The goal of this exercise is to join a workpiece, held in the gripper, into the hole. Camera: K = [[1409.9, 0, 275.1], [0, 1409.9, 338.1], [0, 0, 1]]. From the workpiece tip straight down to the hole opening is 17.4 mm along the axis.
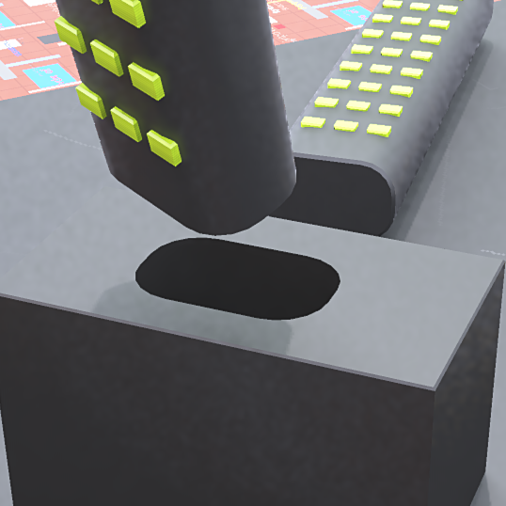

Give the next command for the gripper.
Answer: Tilt the workpiece's upper end 8 deg right and 18 deg farther from the camera, pivoting on its lower end. Twist it 24 deg counterclockwise, as seen from its upper end. Move the workpiece 5.2 mm right and 2.7 mm closer to the camera. Then guide it straight in.

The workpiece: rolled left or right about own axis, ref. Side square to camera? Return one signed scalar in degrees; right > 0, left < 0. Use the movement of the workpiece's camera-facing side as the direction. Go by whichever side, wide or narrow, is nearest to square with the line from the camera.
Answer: 33
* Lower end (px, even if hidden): [200, 169]
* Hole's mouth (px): [237, 276]
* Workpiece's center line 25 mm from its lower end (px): [169, 41]
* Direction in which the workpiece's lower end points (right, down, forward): [0.13, 0.62, 0.77]
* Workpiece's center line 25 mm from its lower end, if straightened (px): [194, 10]
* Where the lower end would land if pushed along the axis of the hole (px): [204, 269]
